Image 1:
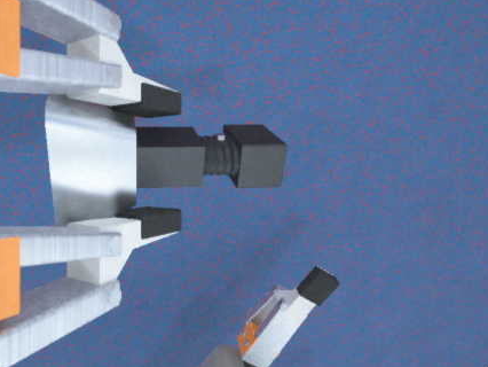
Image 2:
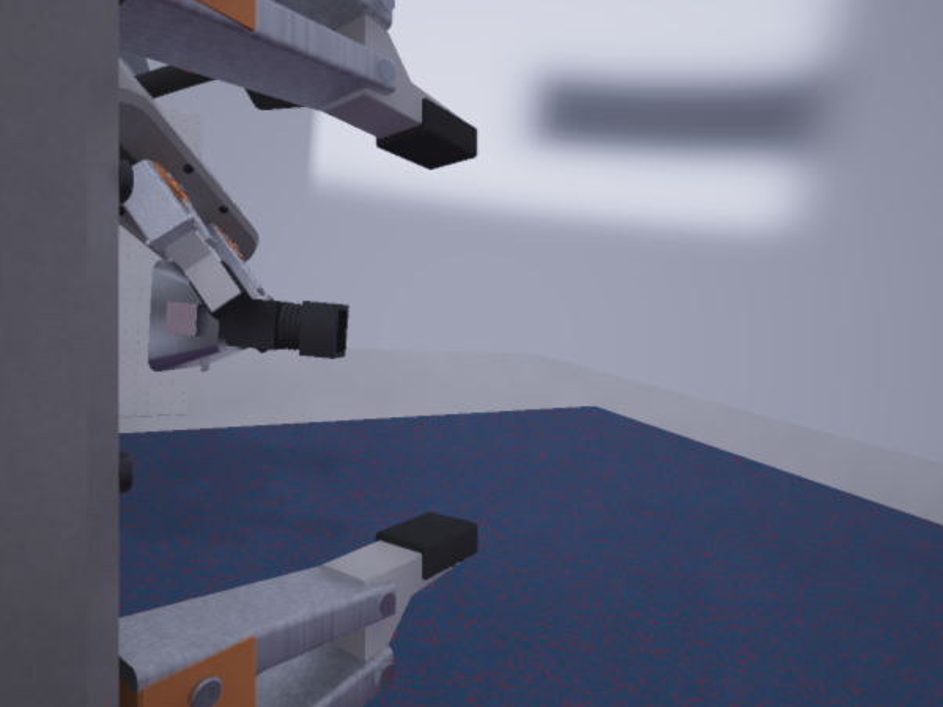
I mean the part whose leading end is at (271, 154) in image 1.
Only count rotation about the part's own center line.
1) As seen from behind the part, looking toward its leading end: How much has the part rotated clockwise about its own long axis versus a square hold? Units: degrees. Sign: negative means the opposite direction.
23
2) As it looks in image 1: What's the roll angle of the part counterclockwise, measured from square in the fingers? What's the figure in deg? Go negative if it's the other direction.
-23
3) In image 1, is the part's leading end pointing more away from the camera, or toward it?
Away
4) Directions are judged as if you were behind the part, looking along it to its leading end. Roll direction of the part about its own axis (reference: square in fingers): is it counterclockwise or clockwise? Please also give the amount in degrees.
Clockwise, 23°
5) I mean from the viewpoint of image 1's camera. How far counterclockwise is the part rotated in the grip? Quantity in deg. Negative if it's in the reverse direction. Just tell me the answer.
-23
